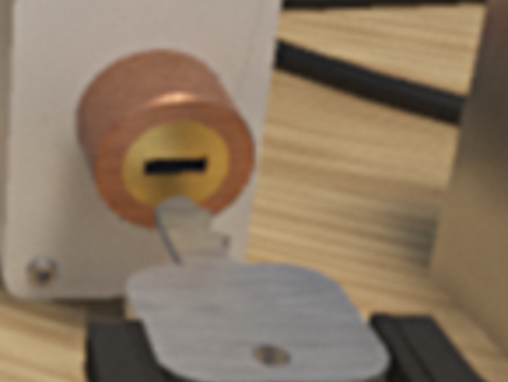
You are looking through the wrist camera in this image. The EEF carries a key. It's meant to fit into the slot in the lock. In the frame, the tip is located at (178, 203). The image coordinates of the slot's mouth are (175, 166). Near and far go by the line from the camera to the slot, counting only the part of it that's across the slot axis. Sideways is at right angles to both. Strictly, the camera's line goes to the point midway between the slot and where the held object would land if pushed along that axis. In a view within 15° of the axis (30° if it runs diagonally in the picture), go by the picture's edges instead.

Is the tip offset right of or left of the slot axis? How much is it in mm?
Left, 1.8 mm

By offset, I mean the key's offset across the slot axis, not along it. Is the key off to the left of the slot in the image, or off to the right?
It's off to the left.

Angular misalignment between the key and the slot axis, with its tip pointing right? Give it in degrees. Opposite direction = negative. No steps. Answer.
-1.9

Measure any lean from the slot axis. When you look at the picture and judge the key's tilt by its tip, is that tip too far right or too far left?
The tip is too far left.

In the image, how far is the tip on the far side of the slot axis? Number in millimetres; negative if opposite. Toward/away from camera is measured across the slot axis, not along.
3.6

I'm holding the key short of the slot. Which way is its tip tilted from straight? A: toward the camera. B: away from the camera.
B

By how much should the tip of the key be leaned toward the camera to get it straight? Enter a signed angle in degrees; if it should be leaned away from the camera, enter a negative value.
4.9°

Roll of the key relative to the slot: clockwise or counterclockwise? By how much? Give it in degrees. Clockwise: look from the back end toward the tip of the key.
0.0 degrees
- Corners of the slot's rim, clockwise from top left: (144, 158), (208, 156), (206, 173), (142, 175)
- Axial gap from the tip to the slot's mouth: 3.0 mm
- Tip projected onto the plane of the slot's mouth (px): (172, 191)
